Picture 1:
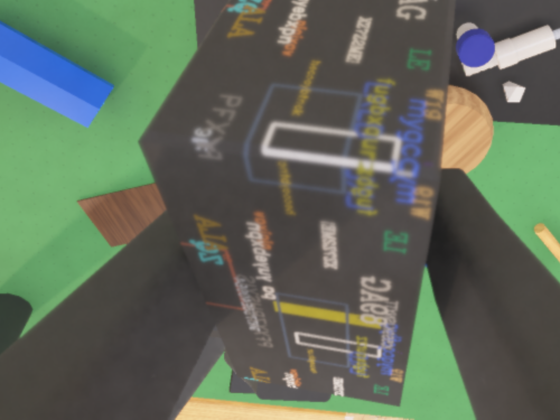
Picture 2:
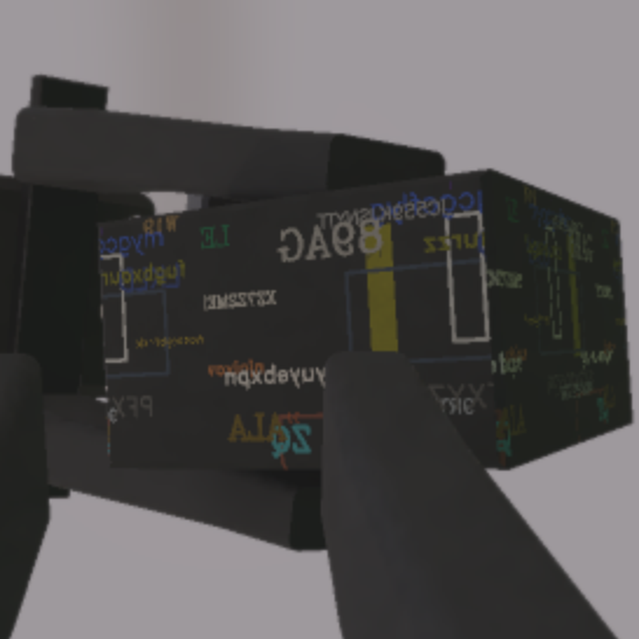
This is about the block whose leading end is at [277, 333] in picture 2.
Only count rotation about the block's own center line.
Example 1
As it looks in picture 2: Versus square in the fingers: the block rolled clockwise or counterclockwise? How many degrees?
Counterclockwise, 10.0 degrees

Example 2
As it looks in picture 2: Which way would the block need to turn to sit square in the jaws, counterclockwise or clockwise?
Clockwise

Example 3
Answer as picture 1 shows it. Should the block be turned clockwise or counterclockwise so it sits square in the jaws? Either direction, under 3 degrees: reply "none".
Counterclockwise

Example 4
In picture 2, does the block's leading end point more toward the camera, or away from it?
Toward
